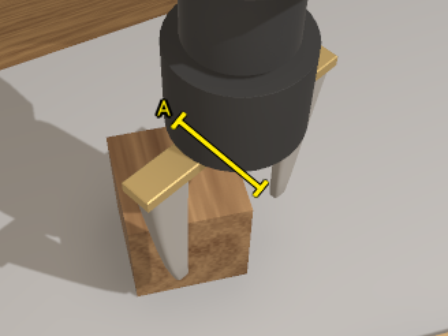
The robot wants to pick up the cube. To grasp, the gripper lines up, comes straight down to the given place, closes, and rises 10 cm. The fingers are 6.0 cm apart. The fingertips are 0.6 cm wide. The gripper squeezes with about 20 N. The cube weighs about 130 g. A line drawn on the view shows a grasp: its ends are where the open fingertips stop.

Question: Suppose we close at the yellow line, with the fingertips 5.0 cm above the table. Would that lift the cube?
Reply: No
